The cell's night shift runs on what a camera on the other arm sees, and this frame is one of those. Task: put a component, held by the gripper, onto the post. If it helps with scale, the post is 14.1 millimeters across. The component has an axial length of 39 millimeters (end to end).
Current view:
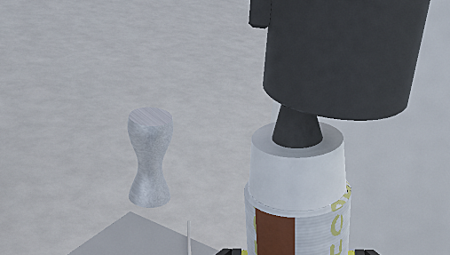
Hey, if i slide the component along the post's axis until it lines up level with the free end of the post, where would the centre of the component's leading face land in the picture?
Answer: (334, 103)
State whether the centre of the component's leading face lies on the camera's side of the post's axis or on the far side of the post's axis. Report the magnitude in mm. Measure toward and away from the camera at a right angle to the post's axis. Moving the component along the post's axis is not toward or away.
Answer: 0 mm
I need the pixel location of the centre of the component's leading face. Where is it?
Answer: (334, 94)
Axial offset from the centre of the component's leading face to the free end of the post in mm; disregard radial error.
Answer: 1 mm
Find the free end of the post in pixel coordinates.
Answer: (297, 102)
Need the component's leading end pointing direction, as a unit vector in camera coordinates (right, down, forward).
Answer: [-0.10, 0.86, 0.50]
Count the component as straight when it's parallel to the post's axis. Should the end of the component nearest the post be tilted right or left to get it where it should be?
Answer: right
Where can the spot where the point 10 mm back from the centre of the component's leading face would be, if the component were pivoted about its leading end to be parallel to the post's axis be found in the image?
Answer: (337, 16)
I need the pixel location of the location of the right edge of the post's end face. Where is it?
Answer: (313, 102)
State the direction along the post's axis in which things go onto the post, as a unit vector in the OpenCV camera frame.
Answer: [0.02, 0.85, 0.52]
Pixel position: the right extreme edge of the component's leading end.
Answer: (406, 102)
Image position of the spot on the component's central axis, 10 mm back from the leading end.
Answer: (346, 16)
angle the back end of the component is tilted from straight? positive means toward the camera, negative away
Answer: -2°
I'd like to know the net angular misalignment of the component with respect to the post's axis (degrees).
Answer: 7
